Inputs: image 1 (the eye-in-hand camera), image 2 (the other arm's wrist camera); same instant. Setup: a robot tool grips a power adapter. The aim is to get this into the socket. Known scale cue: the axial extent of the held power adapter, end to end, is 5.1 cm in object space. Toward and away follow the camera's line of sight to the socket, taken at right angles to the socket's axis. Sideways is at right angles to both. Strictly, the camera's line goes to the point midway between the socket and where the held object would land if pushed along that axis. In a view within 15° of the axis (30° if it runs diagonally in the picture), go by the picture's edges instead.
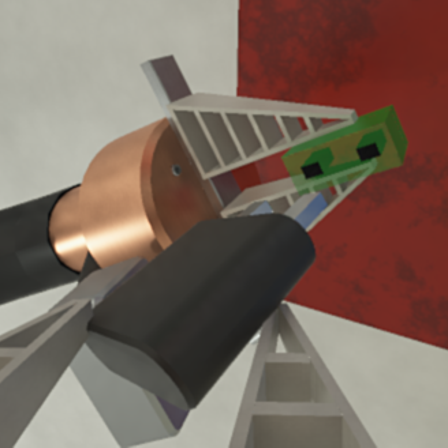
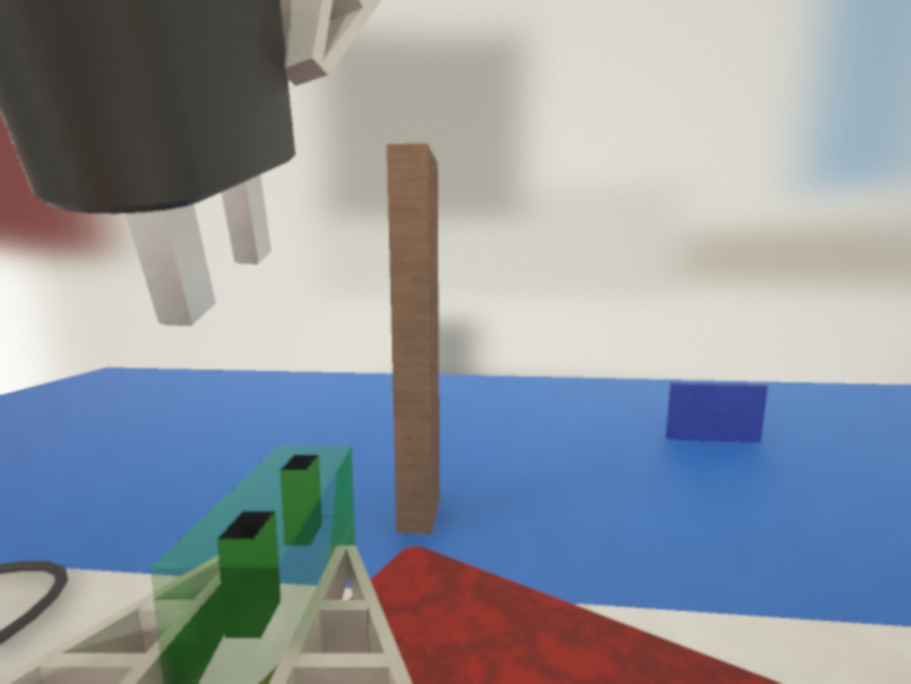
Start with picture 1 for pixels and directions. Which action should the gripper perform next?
Swing the power adapter's rear end 17.8° right and 12.6° toward the top of the picture, pivoting on its tip. Turn it 2.2° clockwise, as seen from its rear end. Shift the power adapter 5.9 mm right and 1.4 mm toward the bottom of the picture. Then push it straight in.
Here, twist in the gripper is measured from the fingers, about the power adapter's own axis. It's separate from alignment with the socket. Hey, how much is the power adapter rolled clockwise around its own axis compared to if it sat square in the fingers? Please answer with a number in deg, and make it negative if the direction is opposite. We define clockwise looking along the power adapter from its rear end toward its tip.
-33.0
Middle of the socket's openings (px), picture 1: (339, 161)
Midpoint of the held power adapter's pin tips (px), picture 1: (288, 202)
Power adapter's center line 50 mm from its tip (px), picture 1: (127, 359)
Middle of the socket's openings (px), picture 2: (278, 488)
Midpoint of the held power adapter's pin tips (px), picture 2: (226, 283)
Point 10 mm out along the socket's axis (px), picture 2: (274, 432)
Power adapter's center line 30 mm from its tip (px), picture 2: (177, 40)
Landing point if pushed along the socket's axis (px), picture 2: (243, 502)
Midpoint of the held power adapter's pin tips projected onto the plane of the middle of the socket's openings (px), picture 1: (323, 156)
